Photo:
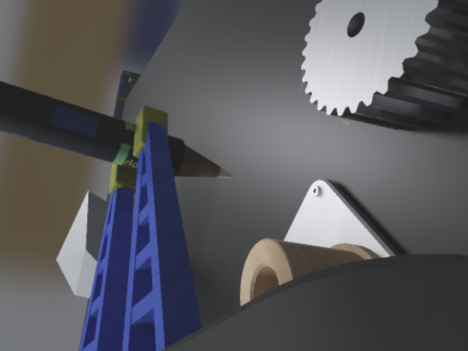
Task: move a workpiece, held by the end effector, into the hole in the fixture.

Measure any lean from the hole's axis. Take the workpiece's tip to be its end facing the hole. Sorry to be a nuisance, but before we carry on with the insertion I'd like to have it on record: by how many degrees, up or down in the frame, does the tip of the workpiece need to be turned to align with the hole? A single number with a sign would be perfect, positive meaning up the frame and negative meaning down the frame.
+4.7°
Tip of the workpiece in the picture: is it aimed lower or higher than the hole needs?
lower
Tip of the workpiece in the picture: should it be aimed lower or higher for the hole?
higher
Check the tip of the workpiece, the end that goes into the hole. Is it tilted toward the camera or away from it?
Away from it
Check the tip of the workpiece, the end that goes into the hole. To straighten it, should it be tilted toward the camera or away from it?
Toward the camera
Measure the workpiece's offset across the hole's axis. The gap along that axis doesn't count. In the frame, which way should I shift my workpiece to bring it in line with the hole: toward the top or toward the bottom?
bottom
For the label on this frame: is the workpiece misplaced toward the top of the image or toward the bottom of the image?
Top
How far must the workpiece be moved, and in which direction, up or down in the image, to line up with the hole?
33.0 mm down
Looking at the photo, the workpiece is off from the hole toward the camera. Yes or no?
No
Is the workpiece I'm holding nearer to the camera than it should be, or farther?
It's farther than it should be.
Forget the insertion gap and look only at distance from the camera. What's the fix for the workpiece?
Move it toward the camera.
